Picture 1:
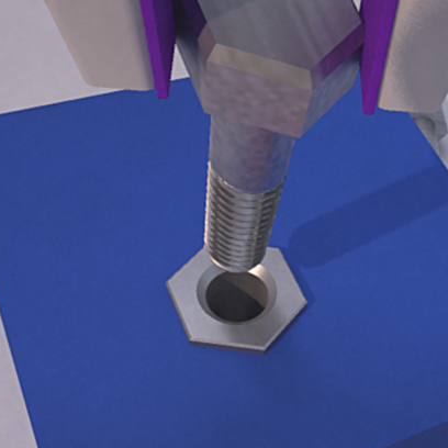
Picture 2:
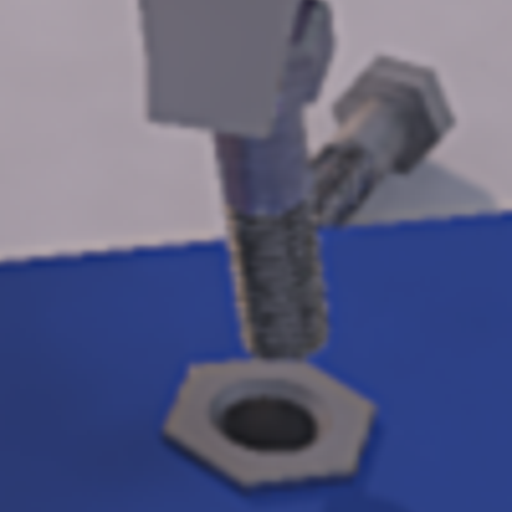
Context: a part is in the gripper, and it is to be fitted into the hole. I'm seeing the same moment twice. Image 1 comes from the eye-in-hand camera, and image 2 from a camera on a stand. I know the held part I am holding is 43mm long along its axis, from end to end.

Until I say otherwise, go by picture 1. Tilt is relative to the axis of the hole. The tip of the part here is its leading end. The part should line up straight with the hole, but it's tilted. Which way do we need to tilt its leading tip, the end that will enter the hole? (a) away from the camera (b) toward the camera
b
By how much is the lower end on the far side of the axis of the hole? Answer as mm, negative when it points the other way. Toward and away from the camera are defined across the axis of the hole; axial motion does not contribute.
0.8
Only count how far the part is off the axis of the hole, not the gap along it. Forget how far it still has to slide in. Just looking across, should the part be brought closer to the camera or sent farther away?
closer
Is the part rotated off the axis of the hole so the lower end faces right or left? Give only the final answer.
left
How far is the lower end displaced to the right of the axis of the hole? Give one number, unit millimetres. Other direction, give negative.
0.1
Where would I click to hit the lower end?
[235, 245]
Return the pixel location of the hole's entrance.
[237, 290]
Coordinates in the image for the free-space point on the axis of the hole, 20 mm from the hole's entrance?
[232, 209]
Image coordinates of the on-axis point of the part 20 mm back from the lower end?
[247, 166]
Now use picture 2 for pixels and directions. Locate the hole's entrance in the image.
[270, 415]
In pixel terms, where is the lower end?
[285, 336]
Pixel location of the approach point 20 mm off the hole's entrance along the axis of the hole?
[286, 269]
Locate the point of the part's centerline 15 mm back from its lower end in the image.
[272, 232]
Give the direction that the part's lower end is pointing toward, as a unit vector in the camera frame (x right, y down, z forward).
[0.17, 0.75, 0.64]
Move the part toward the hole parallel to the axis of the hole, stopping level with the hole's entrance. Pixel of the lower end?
[277, 416]
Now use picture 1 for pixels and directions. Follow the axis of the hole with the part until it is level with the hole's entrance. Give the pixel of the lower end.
[237, 287]
